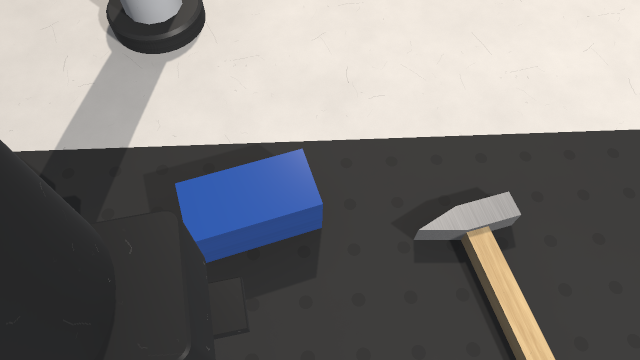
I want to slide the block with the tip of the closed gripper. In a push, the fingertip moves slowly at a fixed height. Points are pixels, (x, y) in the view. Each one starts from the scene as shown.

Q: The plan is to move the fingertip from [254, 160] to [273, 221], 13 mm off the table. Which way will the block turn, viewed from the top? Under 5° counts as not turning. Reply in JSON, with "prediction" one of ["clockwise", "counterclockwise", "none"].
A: {"prediction": "clockwise"}

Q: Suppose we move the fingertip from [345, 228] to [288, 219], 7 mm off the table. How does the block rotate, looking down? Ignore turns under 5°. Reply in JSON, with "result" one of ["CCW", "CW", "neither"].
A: {"result": "neither"}
